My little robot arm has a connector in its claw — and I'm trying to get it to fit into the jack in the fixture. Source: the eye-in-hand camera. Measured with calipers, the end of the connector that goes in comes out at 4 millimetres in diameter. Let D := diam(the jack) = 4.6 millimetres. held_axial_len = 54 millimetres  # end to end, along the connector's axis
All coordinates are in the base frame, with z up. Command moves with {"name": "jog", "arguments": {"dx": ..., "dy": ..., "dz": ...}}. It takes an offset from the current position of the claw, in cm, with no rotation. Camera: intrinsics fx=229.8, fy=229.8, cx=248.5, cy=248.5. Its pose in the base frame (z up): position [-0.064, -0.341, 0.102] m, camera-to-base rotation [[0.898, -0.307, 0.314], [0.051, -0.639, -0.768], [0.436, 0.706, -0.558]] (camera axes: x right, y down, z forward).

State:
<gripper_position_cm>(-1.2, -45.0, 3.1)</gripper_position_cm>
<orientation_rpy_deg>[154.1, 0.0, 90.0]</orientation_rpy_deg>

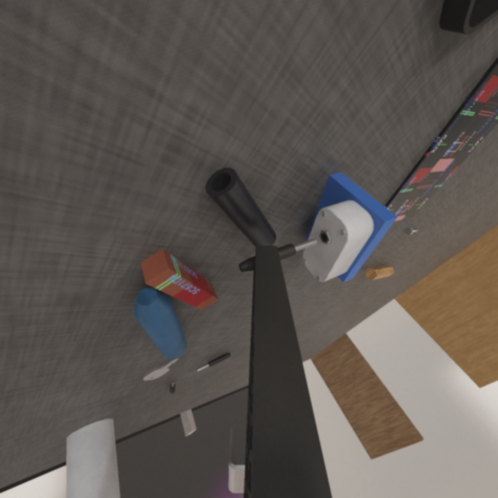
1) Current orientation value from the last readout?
[154.1, 0.0, 90.0]

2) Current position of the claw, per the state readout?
(-1.2, -45.0, 3.1)
